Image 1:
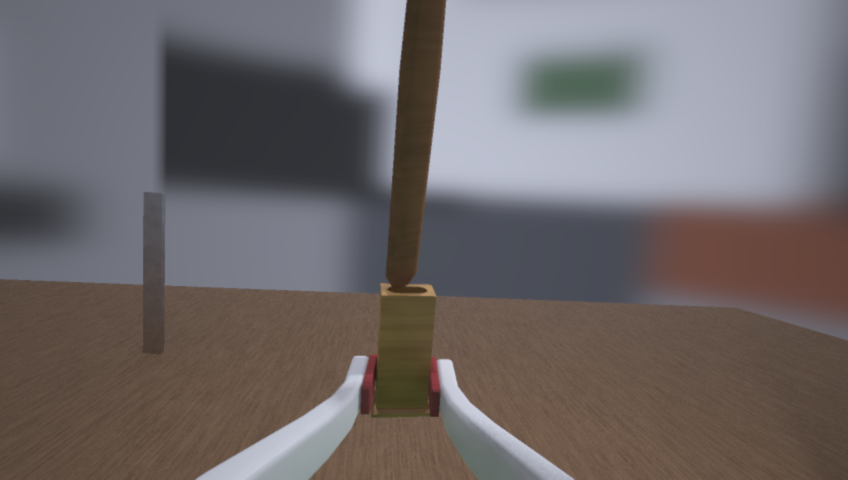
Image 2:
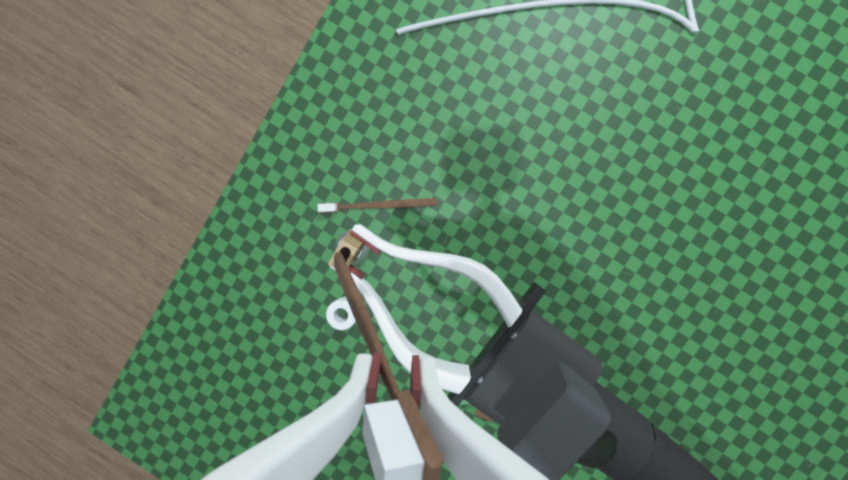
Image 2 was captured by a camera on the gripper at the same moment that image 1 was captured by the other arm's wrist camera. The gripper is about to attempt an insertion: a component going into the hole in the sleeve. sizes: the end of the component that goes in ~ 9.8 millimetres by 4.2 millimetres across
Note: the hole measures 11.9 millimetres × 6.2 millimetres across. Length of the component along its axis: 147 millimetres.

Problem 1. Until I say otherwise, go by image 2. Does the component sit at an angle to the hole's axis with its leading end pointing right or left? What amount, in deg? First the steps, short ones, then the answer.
Leading end at [336, 257]
50 mm back along its center line: [353, 297]
If it were straight, that would be at [316, 278]
The difference has a component of 35.5 px right
At about 2.34 px/mm, that's 35.5 / 2.34 = 15.2 mm
Its tail end leans asin(15.2 / 50) = 18° that way, so its leading end points left
Answer: 18° left

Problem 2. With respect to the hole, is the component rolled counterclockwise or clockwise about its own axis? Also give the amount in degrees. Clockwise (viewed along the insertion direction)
25° counterclockwise

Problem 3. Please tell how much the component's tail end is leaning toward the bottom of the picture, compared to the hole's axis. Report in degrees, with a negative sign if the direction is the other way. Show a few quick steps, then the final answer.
Leading end at [336, 257]
50 mm back along its center line: [353, 297]
If it were straight, that would be at [316, 278]
The difference has a component of 20.3 px toward the bottom of the picture
At about 2.26 px/mm, that's 20.3 / 2.26 = 9.0 mm
Its tail end leans asin(9.0 / 50) = 10° that way, so its leading end points toward the top of the picture
Answer: 10
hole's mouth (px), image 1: [407, 289]
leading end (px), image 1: [400, 284]
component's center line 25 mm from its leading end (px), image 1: [407, 211]
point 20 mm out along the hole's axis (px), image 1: [411, 223]
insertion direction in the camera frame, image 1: [-0.07, 0.97, 0.22]
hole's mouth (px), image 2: [342, 256]
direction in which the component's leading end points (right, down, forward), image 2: [-0.34, -0.30, 0.89]
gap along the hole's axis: 0.9 mm
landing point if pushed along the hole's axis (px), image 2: [337, 257]
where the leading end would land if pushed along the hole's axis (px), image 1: [400, 286]
